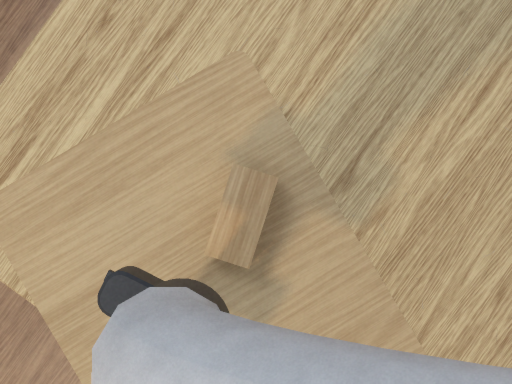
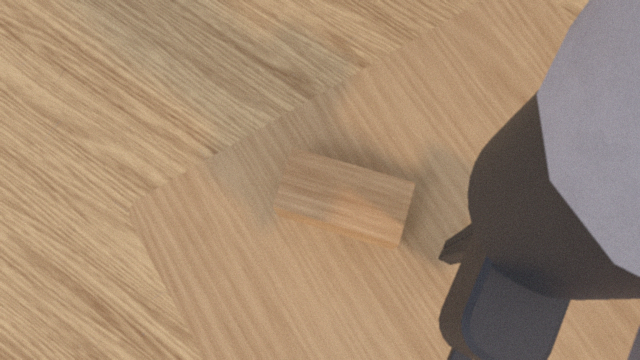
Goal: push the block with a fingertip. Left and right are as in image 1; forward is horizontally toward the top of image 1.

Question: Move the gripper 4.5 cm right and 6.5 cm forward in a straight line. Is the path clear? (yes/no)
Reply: no
